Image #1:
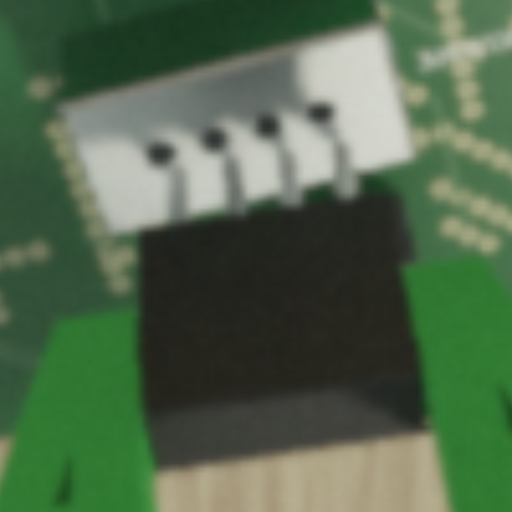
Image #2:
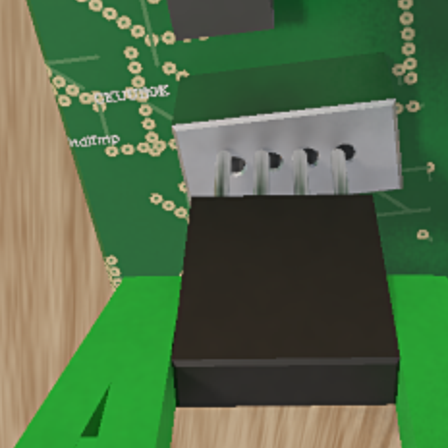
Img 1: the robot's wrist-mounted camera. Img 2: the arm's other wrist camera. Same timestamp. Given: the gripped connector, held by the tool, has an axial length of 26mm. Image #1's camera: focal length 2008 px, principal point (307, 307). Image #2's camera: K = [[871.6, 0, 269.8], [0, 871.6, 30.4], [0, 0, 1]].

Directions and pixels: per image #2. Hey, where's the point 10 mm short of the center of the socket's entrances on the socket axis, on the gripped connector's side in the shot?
(292, 231)
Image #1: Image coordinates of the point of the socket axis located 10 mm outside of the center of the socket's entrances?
(249, 225)
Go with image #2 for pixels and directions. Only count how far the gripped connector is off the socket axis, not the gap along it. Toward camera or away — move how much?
1.4 mm away from the camera.
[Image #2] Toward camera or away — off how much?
1.4 mm toward the camera.
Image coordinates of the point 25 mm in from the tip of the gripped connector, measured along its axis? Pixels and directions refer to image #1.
(286, 417)
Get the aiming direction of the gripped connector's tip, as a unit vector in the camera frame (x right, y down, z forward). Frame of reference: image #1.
[-0.08, -0.61, 0.79]
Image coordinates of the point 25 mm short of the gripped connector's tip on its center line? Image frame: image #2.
(286, 376)
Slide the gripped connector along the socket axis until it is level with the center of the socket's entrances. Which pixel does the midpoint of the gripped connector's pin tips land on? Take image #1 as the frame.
(257, 151)
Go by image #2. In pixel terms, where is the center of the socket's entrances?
(289, 160)
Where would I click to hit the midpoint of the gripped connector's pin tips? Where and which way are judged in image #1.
(258, 161)
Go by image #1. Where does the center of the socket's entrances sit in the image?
(240, 135)
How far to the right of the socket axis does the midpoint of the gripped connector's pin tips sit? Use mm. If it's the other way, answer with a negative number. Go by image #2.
-0.9
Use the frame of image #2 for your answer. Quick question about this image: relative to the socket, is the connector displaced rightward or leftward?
It's displaced leftward.
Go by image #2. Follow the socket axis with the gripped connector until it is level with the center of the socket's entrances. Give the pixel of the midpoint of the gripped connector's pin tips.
(280, 148)
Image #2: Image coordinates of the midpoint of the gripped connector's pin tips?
(280, 155)
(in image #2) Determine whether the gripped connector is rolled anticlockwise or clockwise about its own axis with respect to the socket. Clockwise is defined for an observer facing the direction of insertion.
clockwise
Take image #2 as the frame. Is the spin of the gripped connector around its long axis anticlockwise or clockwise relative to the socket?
clockwise
